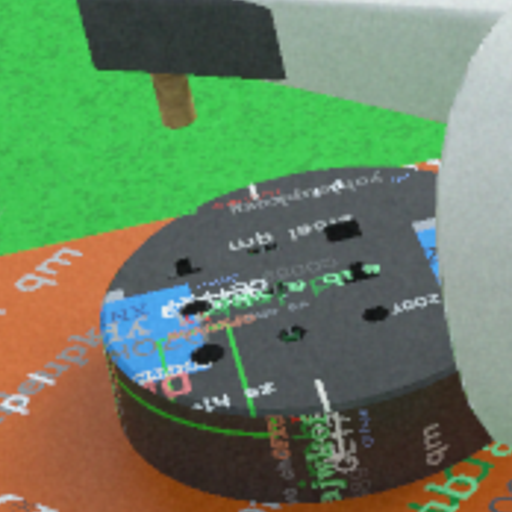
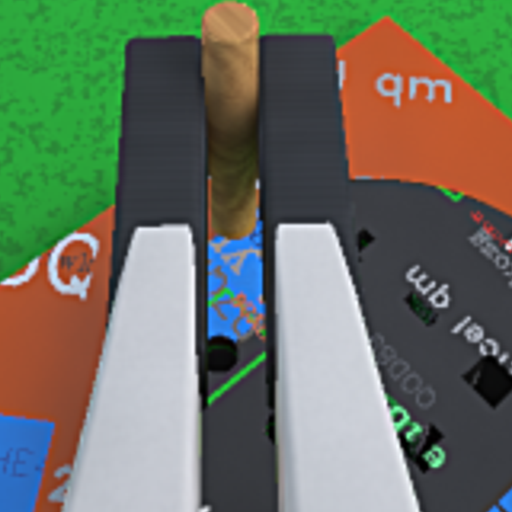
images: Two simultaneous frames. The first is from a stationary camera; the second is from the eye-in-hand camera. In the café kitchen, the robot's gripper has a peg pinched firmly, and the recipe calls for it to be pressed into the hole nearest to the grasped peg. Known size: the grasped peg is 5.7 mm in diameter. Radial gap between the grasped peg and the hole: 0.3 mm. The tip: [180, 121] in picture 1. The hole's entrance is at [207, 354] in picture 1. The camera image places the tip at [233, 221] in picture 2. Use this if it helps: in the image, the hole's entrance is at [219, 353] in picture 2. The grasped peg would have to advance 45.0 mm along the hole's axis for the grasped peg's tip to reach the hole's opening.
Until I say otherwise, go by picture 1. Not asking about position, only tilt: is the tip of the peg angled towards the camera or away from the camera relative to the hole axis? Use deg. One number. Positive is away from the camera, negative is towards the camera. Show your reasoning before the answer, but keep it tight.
If it were straight, the peg would be seen about 62° from end-on
It's seen about 64° from end-on
Its upper end leans 64 - 62 = 2° away from the camera, so its tip points towards the camera
So: -2
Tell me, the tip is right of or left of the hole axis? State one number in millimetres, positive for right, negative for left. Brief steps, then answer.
Tip at [180, 121], hole at [207, 354]
Gap along the axis ≈ 45.0 mm
Pushed straight in, it lands at [221, 346]
Its miss has a component of 14.9 px right
Scale that way ≈ 5.88 px/mm
Offset = 14.9 / 5.88 = 2.5 mm
So: 2.5
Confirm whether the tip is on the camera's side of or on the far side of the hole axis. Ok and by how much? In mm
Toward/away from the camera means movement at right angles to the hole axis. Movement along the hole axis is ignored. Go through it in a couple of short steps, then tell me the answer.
Picture 1: tip at [180, 121], hole at [207, 354]
Picture 2: tip at [233, 221], hole at [219, 353]
Let g be the gap along the axis, d the offset away from picture 1's camera, and s the offset to the right in picture 1
s ≈ 2.5 mm
In picture 1 it looks 38.3 mm out along the axis: 0.83 g + 0.55 d = 38.3
In picture 2 it looks 2.6 mm across the axis (right is positive): 0.83 d + 0.55 s = 2.6
Solving: g = 45.2 mm, d = 1.5 mm
So: Far side, 1.5 mm
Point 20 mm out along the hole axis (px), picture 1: [189, 256]
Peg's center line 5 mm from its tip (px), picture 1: [173, 95]
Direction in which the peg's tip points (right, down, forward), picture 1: [0.14, 0.90, 0.41]
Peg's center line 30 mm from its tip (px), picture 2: [230, 66]
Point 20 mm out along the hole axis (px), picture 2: [216, 299]
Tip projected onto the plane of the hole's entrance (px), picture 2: [236, 361]
